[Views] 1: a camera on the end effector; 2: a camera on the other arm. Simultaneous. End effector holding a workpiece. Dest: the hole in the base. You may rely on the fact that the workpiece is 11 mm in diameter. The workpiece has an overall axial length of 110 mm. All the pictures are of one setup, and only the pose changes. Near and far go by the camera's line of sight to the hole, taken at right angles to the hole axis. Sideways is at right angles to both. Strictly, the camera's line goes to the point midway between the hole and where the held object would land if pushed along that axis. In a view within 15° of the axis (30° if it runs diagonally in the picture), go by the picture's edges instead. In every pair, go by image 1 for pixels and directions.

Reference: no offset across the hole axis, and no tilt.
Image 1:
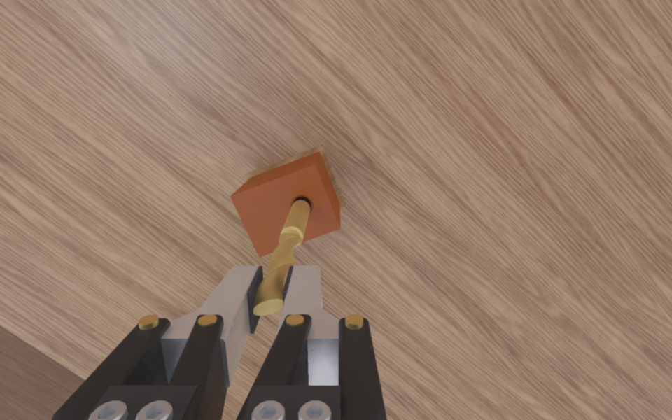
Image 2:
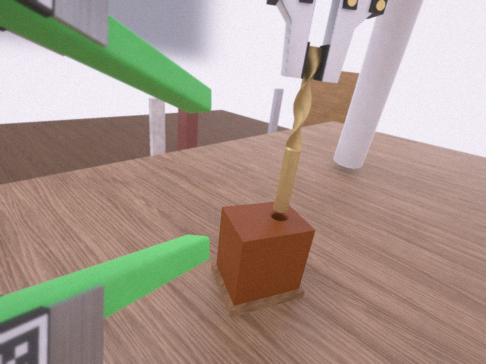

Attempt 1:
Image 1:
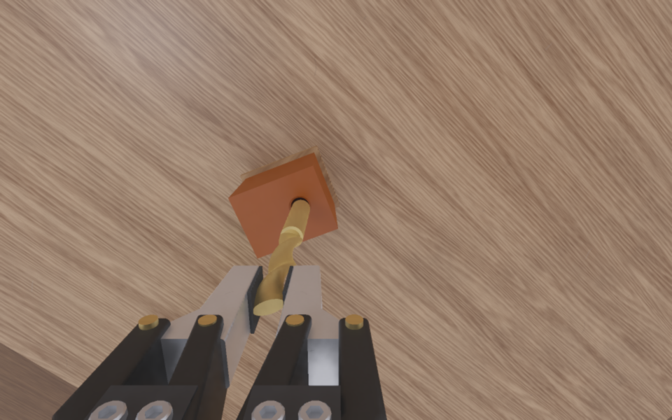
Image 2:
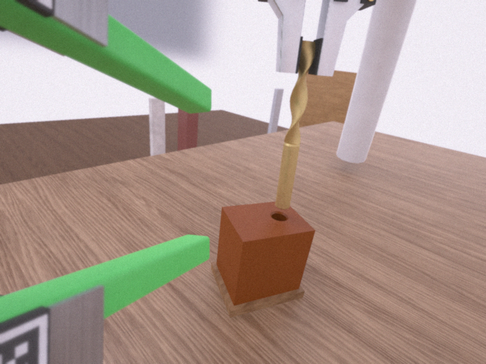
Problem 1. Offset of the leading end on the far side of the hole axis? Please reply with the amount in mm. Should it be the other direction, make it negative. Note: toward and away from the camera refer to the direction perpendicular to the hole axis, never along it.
-1.5

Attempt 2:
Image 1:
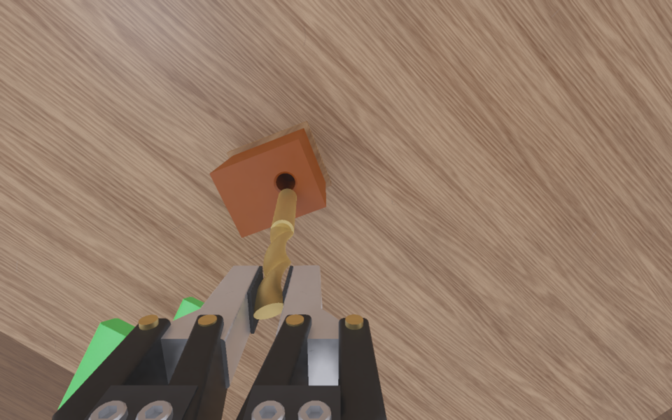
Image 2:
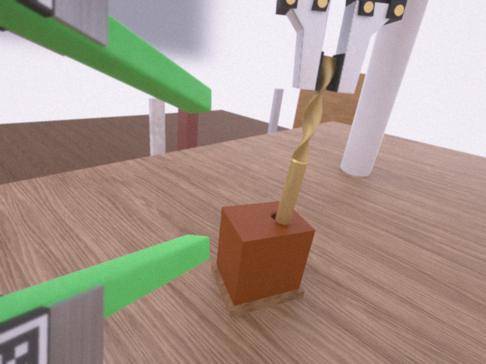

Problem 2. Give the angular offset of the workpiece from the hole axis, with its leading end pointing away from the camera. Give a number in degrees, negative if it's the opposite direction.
-1

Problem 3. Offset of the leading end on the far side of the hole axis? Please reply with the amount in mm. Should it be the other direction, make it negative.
+7.3

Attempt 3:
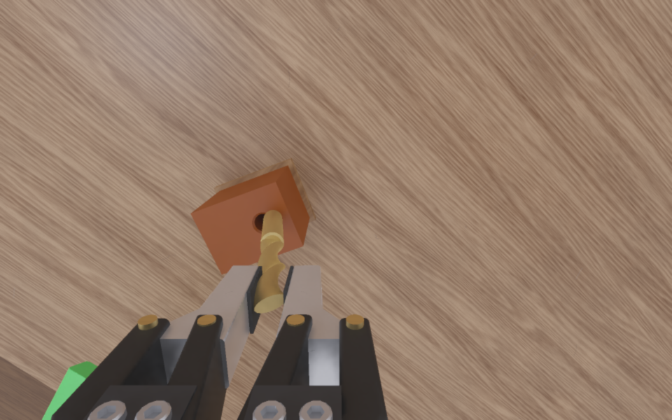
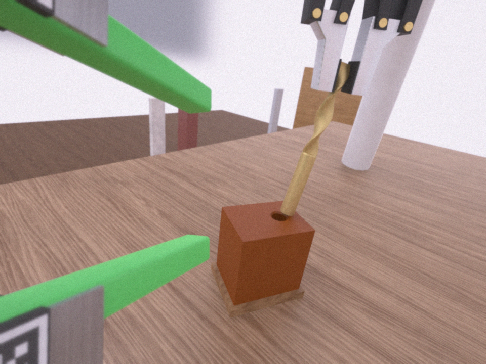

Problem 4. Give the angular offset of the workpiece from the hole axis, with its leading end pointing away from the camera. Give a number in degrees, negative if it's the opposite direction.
+8

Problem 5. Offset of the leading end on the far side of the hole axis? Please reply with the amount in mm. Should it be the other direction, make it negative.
-6.1

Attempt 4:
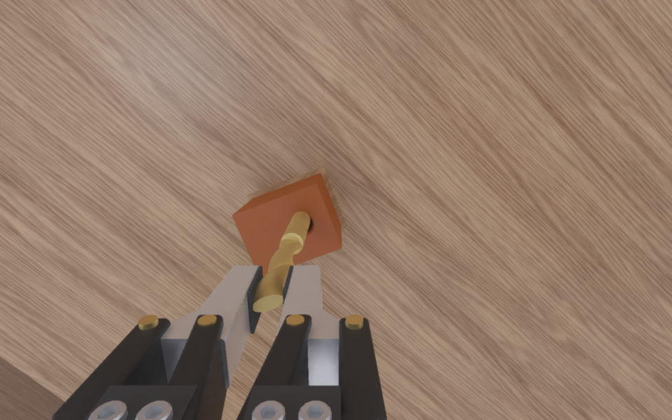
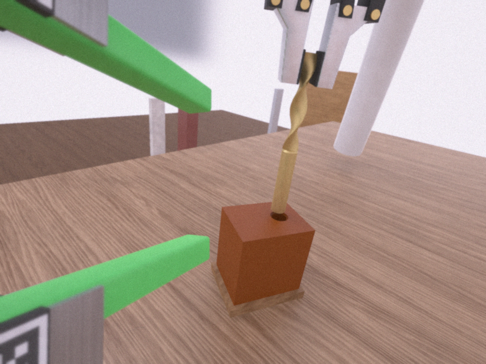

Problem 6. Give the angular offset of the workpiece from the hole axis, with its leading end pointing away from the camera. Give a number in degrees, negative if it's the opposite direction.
0

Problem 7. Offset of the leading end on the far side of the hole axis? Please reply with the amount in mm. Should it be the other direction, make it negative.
-3.4
